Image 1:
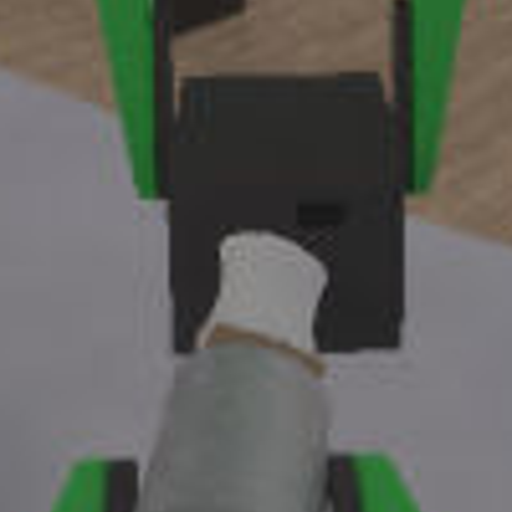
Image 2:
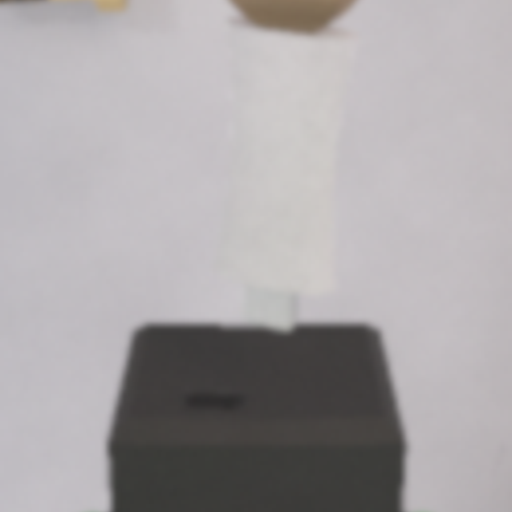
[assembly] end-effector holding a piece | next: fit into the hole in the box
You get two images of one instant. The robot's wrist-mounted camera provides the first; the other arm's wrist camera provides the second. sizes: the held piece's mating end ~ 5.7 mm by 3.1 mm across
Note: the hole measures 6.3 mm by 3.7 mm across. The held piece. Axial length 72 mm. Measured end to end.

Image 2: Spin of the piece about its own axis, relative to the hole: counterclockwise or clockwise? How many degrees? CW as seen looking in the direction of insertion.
Hard to tell from this view: somewhere between 44° clockwise and 13° clockwise. A closer look or another angle would help.
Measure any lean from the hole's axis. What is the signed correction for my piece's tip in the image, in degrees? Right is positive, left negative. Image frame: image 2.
4°
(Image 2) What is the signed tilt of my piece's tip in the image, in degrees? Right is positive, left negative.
-4°
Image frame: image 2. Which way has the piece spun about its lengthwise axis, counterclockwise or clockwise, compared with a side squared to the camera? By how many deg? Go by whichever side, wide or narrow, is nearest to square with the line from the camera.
Hard to tell from this view: probably between 32° clockwise and 2° counterclockwise. I'd look again from closer, or from another side.
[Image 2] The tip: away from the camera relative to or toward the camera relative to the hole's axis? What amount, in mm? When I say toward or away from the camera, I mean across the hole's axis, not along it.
0 mm
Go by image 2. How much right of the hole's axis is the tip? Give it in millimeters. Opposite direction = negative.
6
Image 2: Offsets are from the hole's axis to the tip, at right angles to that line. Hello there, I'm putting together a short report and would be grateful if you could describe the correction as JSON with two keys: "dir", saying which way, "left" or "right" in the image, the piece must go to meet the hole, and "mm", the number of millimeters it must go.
{"dir": "left", "mm": 6}
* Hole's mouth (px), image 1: (321, 216)
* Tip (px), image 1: (276, 247)
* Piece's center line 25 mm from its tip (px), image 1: (262, 332)
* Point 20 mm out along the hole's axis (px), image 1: (327, 277)
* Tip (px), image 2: (269, 320)
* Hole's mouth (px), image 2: (214, 399)
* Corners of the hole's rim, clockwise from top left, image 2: (185, 390), (243, 391), (243, 407), (183, 407)
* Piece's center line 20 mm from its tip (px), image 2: (283, 142)
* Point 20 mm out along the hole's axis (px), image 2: (211, 230)
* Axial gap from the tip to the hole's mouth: 10 mm
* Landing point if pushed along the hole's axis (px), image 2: (269, 397)
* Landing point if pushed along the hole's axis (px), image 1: (275, 219)
